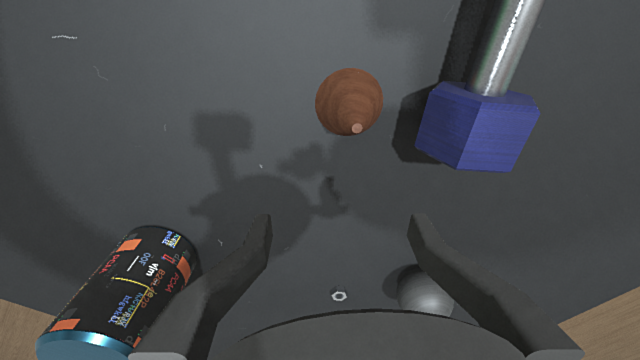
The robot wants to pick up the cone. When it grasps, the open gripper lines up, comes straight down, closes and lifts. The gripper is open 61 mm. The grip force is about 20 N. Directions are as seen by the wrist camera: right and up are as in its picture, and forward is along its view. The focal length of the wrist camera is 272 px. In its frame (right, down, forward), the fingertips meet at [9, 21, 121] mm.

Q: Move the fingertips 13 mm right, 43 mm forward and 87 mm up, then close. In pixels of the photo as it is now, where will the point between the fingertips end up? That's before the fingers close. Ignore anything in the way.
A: [356, 70]

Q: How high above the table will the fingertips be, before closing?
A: 33 mm

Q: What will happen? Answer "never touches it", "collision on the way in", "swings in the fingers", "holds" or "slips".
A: never touches it
